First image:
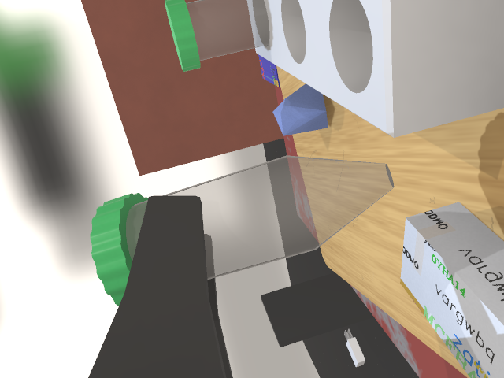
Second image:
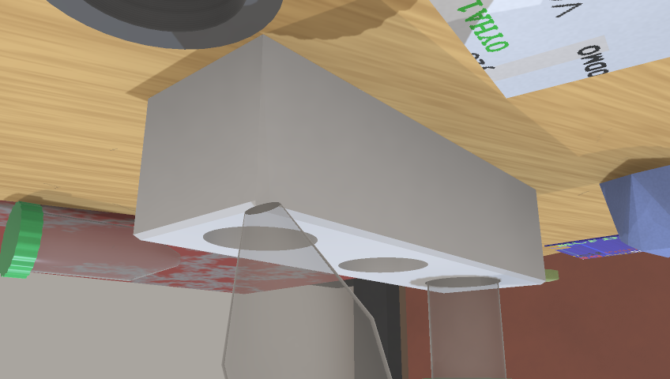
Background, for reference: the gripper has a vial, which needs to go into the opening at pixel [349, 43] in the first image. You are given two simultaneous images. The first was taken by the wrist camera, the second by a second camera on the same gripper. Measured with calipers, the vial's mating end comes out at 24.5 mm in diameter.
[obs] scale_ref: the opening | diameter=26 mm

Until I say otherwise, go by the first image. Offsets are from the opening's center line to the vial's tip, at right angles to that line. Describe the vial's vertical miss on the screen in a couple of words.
Too far down
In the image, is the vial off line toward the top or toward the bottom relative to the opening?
Toward the bottom
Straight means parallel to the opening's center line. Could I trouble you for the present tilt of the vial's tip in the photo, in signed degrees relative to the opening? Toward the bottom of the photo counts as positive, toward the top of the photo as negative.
-3.9°
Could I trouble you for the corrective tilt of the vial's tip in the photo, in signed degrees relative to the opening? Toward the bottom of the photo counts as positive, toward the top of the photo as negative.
+3.9°
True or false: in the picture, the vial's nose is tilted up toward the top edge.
True
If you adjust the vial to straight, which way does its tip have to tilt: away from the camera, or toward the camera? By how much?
Away from the camera, 16.7 degrees
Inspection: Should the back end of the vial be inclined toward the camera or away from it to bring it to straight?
The back end should be inclined 16.7° toward the camera.
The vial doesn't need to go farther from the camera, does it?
Yes, it does.
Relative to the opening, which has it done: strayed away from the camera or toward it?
toward
